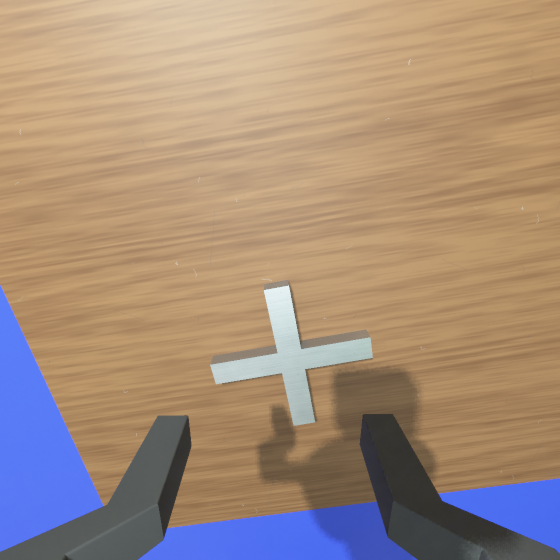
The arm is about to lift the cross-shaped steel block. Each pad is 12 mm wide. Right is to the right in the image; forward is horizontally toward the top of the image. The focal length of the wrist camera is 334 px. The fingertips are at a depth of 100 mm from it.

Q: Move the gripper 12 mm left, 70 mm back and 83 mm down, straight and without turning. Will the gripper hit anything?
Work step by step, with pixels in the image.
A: Path of the gripper's tip: (275, 430) to (256, 419)
Height above the table: 121 mm to 38 mm
Nothing is in the way.
Answer: No
